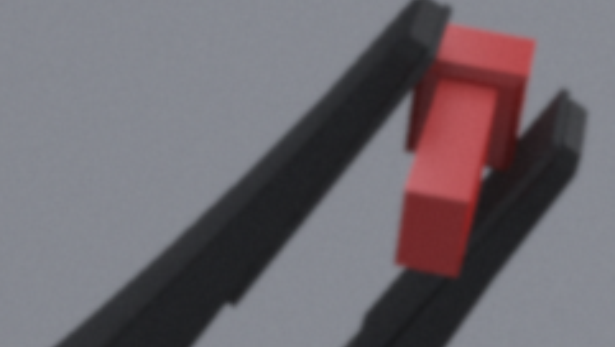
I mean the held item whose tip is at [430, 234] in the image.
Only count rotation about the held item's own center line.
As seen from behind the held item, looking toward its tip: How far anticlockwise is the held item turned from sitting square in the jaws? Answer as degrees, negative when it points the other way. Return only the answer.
-28
